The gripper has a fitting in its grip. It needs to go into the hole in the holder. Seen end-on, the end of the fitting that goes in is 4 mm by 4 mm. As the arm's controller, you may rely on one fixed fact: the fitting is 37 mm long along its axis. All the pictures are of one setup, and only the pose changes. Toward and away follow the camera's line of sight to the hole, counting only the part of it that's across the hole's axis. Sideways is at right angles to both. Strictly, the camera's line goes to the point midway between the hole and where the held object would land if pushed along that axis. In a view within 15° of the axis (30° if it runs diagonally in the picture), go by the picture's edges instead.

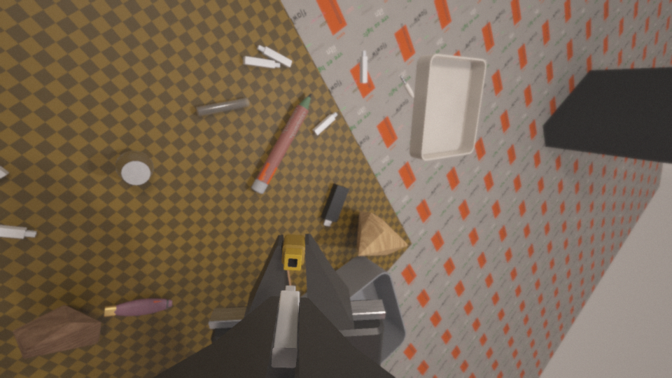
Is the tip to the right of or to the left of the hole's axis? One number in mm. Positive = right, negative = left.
0.0
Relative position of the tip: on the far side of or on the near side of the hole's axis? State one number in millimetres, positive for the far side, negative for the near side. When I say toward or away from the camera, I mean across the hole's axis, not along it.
0.0
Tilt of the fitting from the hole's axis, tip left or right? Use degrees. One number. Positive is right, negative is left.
0
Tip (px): (290, 289)
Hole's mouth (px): (292, 262)

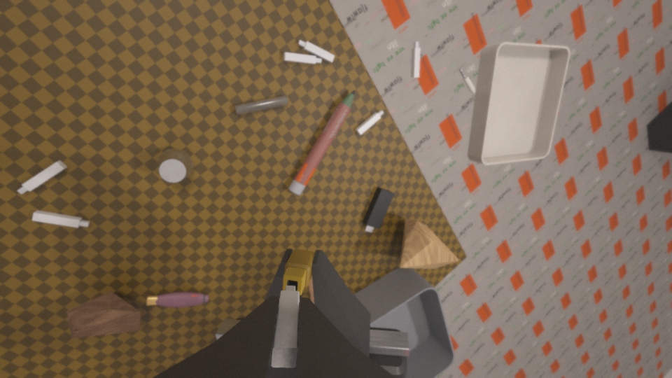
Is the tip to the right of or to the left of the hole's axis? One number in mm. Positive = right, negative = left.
0.0
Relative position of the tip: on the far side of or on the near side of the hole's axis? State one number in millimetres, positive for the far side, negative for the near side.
+0.1
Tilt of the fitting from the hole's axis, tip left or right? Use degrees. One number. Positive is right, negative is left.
-10
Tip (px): (290, 289)
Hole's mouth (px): (292, 285)

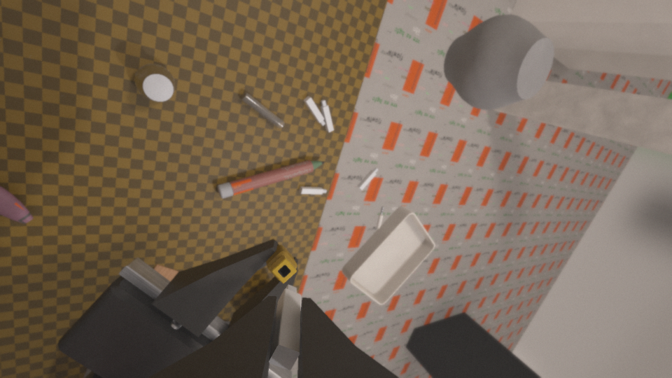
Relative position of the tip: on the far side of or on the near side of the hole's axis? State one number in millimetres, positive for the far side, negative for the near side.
+3.4
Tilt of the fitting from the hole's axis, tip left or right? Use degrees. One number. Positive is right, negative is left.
+13
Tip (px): (290, 289)
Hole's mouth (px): (284, 271)

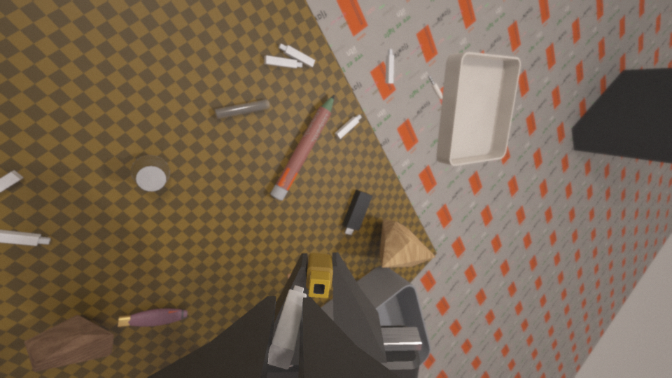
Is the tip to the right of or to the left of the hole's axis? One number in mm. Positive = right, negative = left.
-8.6
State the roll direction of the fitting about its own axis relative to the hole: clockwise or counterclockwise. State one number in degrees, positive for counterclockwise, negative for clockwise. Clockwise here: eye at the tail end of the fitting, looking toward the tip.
-12
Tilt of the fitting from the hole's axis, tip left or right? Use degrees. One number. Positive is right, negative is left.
+4
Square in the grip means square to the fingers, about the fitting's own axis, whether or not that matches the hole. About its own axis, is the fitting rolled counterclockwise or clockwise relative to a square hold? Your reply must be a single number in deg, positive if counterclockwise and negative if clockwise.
-12
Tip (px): (298, 290)
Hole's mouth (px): (319, 289)

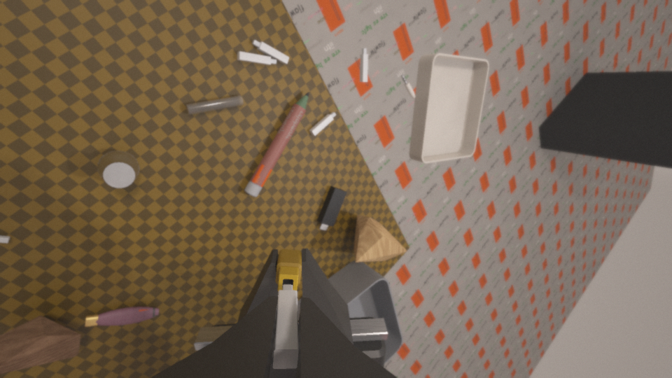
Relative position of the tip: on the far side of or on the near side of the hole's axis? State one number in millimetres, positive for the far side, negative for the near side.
-2.3
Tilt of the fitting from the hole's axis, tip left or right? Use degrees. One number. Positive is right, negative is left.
-2
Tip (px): (287, 288)
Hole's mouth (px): (287, 283)

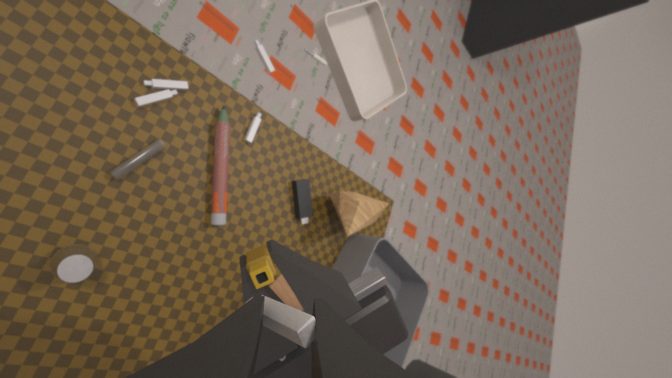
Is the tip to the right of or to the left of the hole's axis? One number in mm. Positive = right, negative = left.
-4.9
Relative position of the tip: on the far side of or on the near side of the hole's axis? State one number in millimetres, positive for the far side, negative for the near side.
+4.8
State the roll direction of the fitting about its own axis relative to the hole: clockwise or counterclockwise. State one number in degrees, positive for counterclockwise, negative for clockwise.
+2
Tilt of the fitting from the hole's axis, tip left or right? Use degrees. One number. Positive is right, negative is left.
-28
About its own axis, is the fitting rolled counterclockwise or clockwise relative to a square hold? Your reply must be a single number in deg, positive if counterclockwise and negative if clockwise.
+33
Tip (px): (250, 303)
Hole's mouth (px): (261, 277)

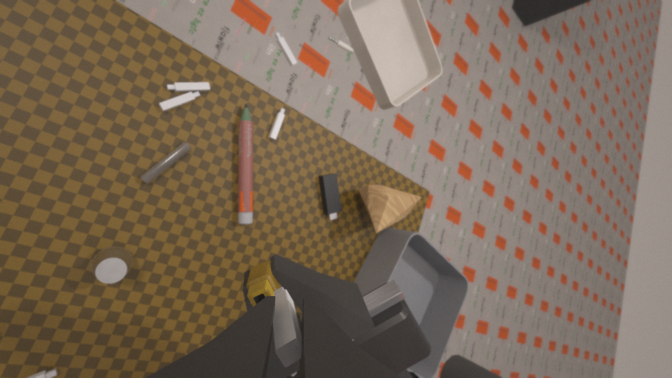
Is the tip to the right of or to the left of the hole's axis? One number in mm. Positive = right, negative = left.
+7.5
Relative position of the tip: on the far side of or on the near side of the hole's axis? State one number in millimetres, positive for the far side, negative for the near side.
-4.7
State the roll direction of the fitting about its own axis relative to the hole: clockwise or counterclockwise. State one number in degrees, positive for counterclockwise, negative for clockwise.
+3
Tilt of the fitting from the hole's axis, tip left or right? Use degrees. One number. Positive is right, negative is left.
-6
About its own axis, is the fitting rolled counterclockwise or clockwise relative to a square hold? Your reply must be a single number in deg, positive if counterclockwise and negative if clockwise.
+32
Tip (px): (280, 292)
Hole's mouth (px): (260, 299)

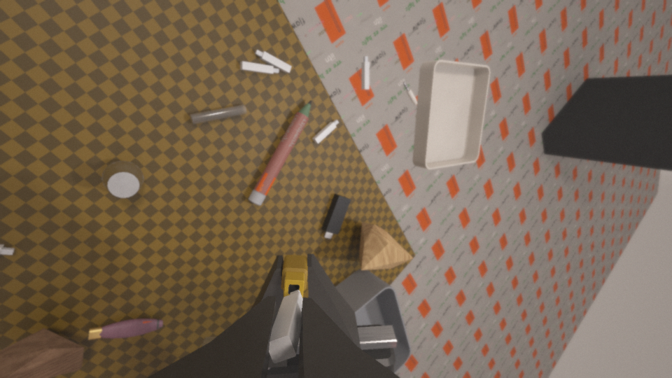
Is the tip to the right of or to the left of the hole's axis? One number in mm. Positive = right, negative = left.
+1.1
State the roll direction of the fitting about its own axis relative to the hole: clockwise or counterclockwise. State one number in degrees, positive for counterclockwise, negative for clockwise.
+26
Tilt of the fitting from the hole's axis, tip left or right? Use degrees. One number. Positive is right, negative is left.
+6
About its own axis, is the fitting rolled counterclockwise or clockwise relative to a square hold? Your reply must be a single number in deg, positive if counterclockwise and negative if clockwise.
+25
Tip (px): (296, 295)
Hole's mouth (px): (293, 289)
